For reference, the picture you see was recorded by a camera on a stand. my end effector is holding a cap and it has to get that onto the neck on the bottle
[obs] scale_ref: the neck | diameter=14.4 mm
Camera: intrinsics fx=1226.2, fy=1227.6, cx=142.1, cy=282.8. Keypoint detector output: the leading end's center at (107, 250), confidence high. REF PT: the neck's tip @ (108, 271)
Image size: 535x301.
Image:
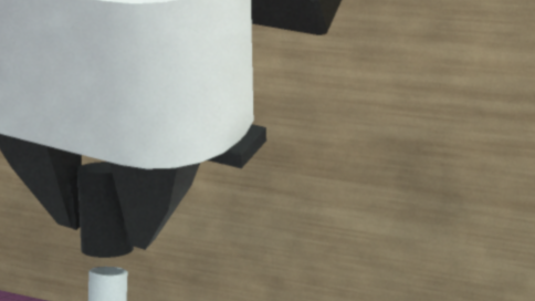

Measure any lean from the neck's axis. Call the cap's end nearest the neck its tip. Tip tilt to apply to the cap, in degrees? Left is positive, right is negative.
+4°

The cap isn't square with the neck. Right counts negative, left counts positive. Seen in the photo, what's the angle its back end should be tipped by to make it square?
-4°
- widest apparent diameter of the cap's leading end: 53 px
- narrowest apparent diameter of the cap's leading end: 15 px
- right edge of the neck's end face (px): (127, 271)
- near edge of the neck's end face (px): (108, 276)
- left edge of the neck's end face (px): (89, 270)
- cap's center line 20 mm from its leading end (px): (105, 197)
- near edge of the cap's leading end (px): (107, 257)
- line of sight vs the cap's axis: 74°
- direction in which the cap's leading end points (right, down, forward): [0.03, 0.95, 0.31]
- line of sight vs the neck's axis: 75°
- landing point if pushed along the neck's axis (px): (106, 271)
